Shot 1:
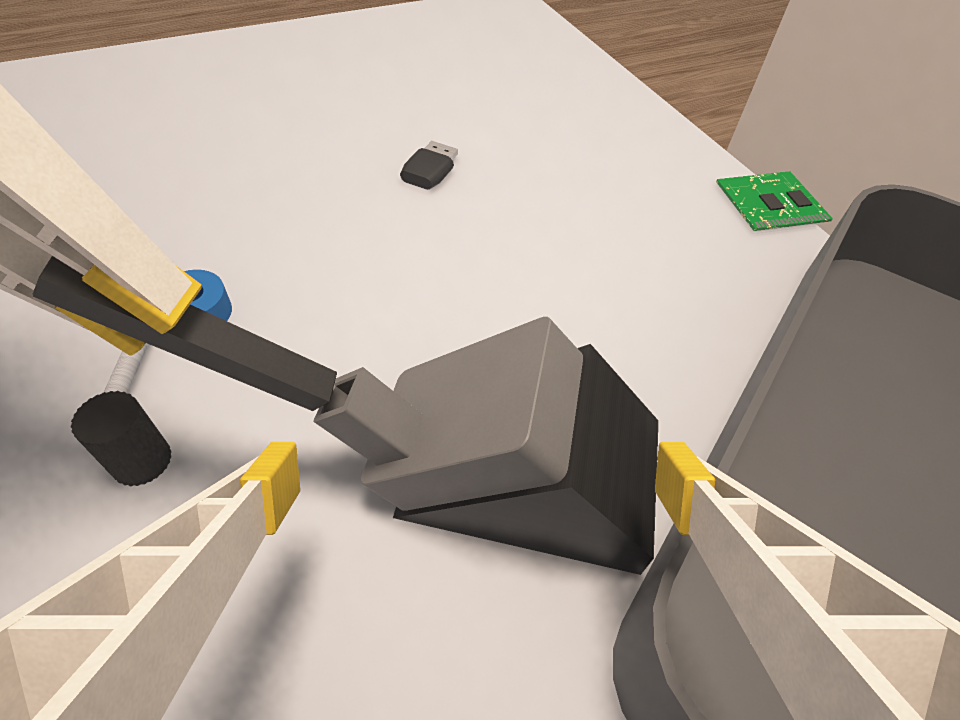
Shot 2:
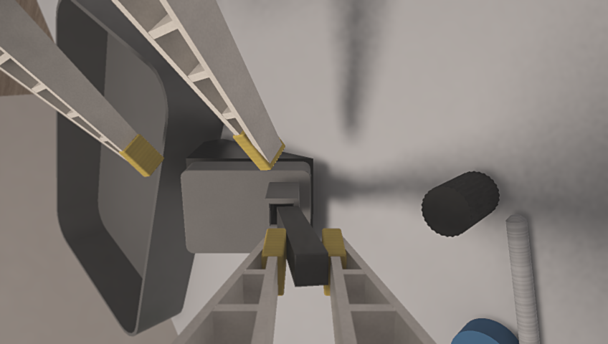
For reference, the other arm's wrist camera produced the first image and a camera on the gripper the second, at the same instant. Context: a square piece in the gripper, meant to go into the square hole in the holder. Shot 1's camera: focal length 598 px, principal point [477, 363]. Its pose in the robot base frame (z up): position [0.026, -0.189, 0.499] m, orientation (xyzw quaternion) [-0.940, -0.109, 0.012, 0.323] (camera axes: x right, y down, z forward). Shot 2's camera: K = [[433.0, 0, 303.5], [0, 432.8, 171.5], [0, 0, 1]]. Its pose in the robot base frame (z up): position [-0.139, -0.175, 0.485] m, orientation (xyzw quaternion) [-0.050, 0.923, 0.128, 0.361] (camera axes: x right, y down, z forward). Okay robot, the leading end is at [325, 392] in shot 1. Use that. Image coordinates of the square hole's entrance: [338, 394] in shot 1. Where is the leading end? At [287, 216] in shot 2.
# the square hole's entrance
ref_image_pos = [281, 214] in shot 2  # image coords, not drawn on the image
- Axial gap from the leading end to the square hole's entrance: 2 mm
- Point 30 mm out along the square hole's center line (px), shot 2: [277, 247]

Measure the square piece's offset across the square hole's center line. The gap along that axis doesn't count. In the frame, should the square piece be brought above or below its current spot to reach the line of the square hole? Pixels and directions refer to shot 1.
Above

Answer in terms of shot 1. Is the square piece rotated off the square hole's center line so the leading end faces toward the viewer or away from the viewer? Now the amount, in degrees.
Toward, 1°

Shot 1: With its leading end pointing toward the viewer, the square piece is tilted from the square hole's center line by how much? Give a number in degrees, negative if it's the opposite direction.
1

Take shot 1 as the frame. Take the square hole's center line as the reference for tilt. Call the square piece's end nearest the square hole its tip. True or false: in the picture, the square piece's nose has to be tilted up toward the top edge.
False

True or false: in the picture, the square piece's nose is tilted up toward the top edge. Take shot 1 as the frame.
True
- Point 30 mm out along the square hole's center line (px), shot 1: [240, 322]
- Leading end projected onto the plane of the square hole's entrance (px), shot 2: [287, 214]

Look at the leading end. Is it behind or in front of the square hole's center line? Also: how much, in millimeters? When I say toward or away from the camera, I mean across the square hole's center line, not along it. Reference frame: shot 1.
Behind, 2 mm

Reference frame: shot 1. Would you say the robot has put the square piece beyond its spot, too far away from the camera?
Yes
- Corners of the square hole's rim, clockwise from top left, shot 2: [270, 204], [292, 204], [292, 225], [270, 225]
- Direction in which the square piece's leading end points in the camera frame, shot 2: [-0.13, -0.11, 0.99]
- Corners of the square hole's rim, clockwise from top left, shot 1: [334, 385], [355, 376], [343, 404], [321, 412]
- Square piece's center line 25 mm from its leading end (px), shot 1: [231, 351]
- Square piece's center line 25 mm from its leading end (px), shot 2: [294, 232]
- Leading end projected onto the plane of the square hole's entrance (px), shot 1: [332, 396]

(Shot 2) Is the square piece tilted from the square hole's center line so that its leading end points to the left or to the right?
Left

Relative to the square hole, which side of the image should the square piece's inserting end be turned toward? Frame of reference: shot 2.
Right
